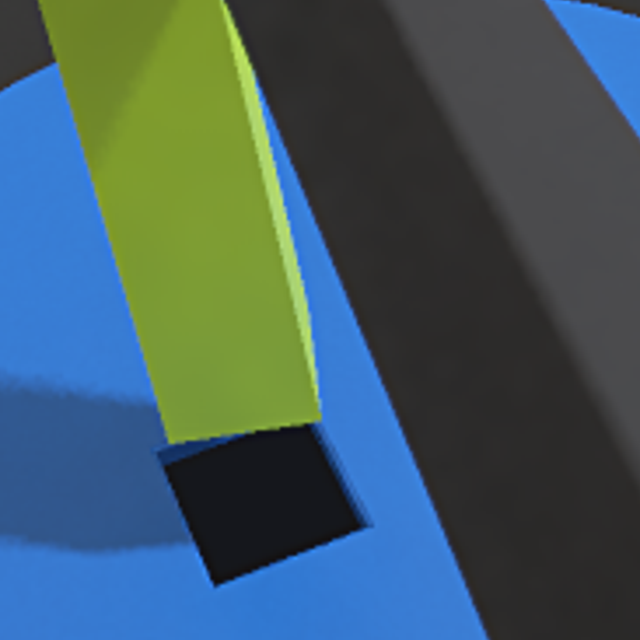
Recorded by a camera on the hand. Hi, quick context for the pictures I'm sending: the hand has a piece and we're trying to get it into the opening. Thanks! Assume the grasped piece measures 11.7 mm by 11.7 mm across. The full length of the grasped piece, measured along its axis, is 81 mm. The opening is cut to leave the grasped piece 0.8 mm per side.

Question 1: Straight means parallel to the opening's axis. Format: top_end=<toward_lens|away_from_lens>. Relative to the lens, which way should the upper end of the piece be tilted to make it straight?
top_end=toward_lens
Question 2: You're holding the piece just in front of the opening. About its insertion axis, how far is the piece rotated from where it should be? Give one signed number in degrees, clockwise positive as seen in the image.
+18°
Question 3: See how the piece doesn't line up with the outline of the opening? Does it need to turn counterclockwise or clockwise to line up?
counterclockwise
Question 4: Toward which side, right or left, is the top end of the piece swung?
left
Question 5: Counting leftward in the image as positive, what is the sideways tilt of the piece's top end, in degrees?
5°
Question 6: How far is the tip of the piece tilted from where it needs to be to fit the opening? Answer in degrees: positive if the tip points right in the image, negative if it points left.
+5°
